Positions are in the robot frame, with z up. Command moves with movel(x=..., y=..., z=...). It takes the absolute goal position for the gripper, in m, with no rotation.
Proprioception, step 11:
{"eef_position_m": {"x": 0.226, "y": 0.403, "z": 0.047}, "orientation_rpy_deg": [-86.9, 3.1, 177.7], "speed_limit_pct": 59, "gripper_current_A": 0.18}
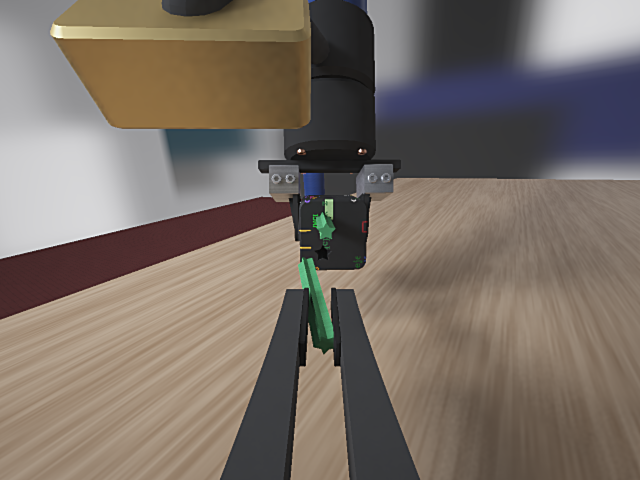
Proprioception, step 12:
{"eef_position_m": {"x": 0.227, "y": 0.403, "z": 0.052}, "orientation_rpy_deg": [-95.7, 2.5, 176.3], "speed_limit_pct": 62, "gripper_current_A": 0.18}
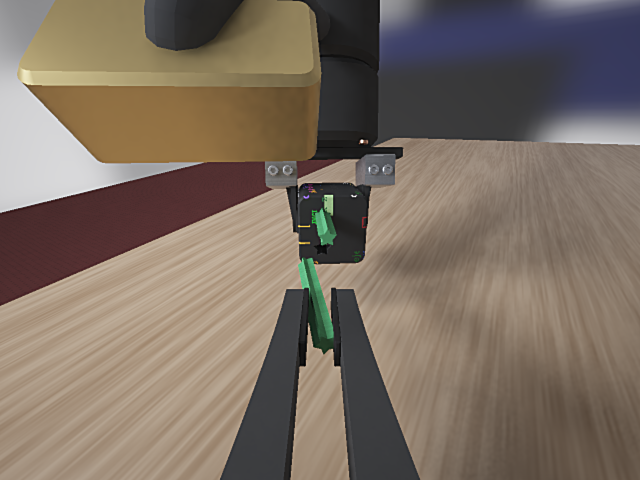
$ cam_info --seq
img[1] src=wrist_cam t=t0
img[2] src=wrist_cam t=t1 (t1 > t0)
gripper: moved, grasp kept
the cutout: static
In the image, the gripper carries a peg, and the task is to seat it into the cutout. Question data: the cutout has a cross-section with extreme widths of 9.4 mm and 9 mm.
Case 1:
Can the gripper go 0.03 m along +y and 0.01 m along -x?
movel(x=0.217, y=0.433, z=0.052)
